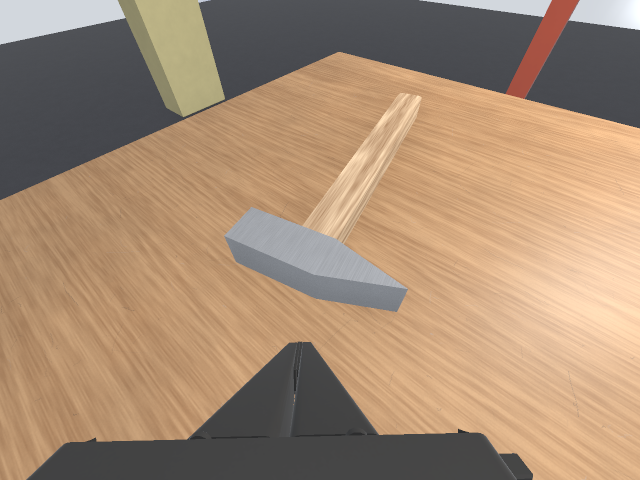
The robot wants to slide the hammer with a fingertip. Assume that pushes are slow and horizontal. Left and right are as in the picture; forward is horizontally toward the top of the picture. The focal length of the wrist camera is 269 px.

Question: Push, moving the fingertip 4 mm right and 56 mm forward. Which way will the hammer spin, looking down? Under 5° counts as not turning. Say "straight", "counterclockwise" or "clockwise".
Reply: straight

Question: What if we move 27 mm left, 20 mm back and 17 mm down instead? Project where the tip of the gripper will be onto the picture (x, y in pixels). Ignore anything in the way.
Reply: (241, 407)
